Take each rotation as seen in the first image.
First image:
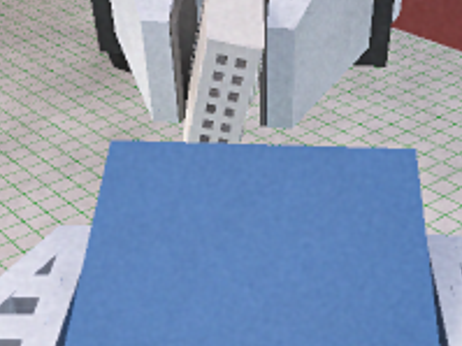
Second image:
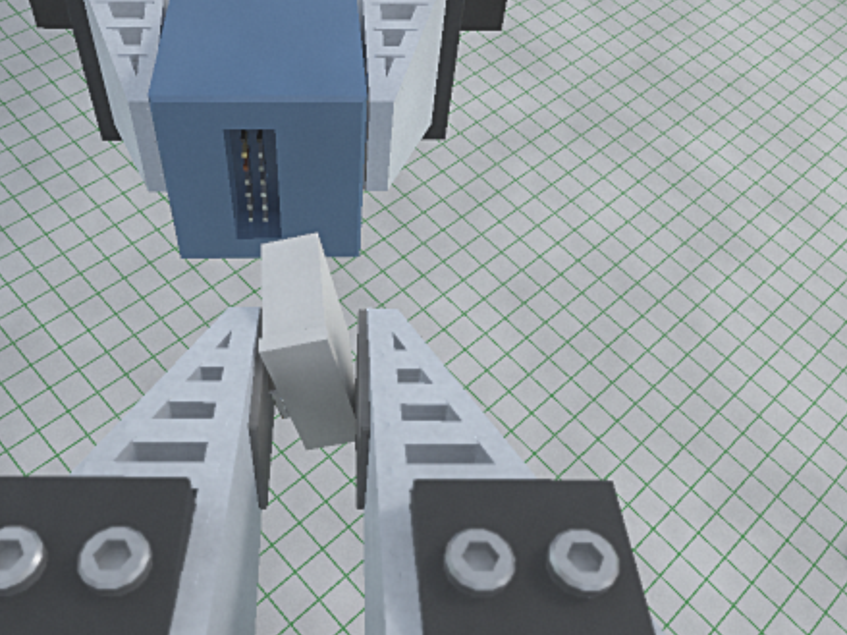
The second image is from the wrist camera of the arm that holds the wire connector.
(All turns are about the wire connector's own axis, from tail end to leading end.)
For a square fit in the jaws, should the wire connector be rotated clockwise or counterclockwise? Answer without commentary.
counterclockwise
